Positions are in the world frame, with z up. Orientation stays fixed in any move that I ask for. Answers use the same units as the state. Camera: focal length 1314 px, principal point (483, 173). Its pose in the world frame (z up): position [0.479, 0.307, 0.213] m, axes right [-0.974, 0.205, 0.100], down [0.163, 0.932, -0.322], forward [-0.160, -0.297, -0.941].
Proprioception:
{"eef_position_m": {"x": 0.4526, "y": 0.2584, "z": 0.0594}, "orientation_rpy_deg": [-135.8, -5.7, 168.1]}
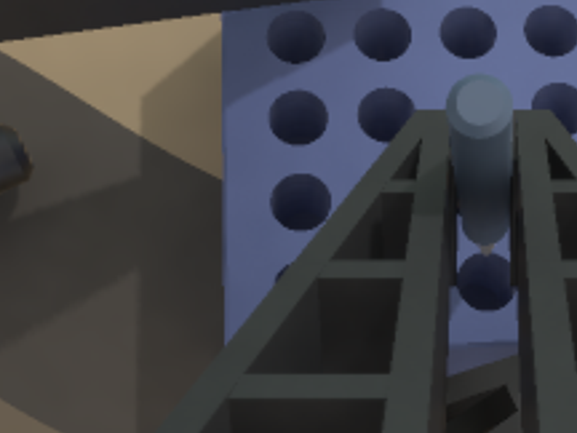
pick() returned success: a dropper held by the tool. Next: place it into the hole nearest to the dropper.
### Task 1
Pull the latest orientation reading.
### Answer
[-135.8, -5.7, 168.1]
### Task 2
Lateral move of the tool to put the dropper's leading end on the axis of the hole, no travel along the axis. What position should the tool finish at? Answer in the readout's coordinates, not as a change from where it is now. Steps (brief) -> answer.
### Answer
Now at {"x": 0.4526, "y": 0.2584, "z": 0.0594}
Move by {"x": 0.0006, "y": 0.0040, "z": 0.0000}
x: 0.4526 + 0.0006 = 0.4532
y: 0.2584 + 0.0040 = 0.2624
z: 0.0594 + 0.0000 = 0.0594
Answer: {"x": 0.4532, "y": 0.2624, "z": 0.0594}
